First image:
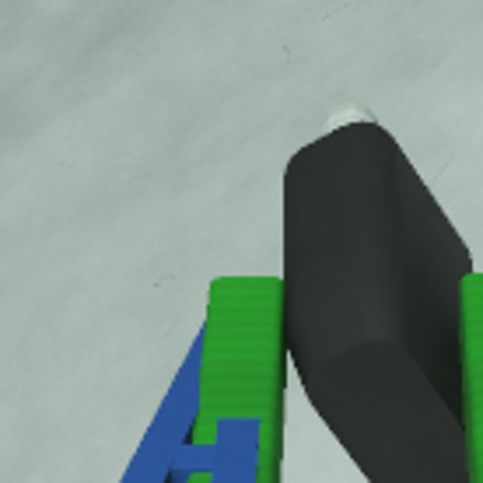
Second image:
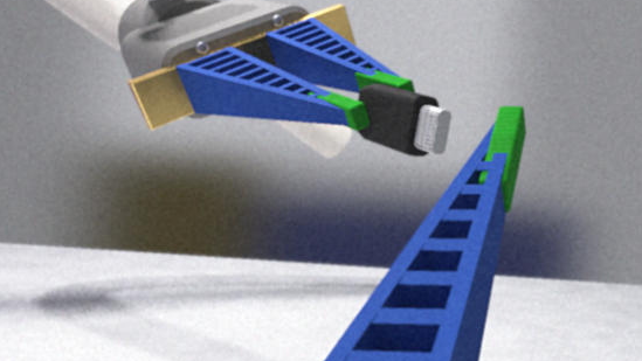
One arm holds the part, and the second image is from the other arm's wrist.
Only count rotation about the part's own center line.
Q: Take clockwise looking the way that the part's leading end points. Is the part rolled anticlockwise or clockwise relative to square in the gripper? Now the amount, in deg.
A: anticlockwise, 30 deg

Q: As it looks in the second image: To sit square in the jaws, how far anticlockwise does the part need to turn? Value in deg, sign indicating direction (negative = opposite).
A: 30

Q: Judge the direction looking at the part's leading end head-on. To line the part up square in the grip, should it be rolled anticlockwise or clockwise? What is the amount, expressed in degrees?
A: anticlockwise, 30 deg

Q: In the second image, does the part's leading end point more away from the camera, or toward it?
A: toward

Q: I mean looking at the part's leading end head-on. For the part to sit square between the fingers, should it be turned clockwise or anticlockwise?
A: anticlockwise
